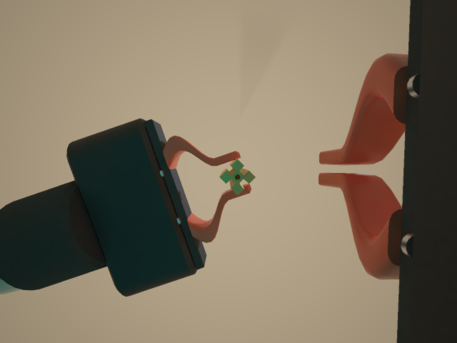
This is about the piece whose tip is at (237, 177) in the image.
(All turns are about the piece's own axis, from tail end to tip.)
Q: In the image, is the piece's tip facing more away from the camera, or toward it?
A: Toward
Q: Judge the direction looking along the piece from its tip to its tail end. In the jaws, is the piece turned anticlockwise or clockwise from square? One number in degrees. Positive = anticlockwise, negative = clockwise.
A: 26
